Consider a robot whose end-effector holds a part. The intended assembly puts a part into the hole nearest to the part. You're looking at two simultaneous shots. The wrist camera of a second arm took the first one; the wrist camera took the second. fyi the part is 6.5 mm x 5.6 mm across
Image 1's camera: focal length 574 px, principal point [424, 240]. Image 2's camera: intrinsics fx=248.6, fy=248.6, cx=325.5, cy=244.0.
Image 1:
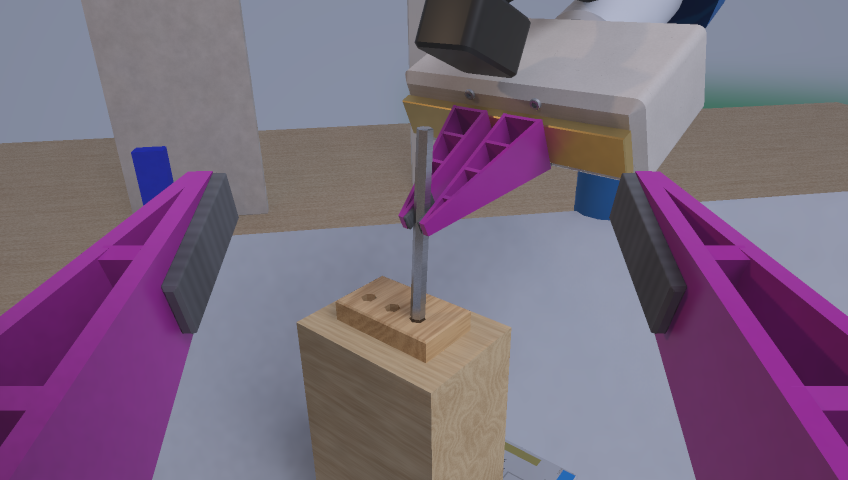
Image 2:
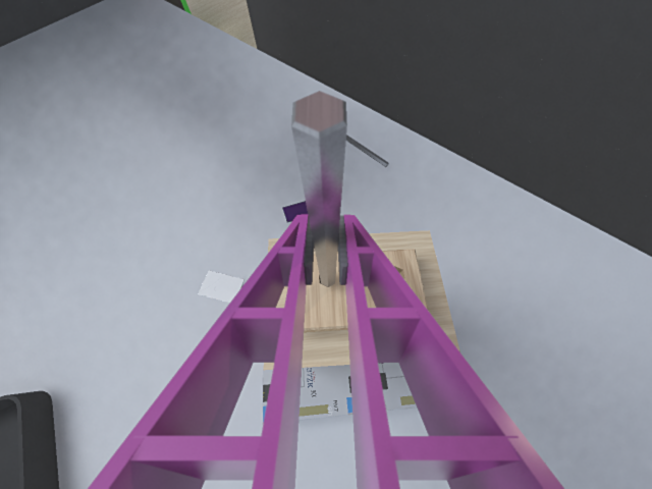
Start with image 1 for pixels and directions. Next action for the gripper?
Tilt the part's top 3° to the left, pivoting on its lower end. Twist it 3° anticlockwise, as seen from its top. Move the part 1 mm nearer to the camera. Then guide it straight in.
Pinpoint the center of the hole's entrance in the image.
[417, 318]
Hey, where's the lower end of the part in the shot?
[417, 317]
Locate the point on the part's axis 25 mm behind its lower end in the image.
[419, 263]
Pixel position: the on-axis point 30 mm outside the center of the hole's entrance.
[416, 255]
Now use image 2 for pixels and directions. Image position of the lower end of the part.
[328, 279]
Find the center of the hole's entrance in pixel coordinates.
[326, 278]
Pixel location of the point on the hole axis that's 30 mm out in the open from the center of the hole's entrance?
[327, 250]
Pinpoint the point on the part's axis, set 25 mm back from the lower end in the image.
[327, 262]
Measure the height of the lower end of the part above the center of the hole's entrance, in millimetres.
0
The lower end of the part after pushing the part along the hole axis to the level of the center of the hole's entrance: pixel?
[328, 279]
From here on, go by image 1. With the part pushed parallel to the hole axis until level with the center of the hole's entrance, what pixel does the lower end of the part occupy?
[417, 317]
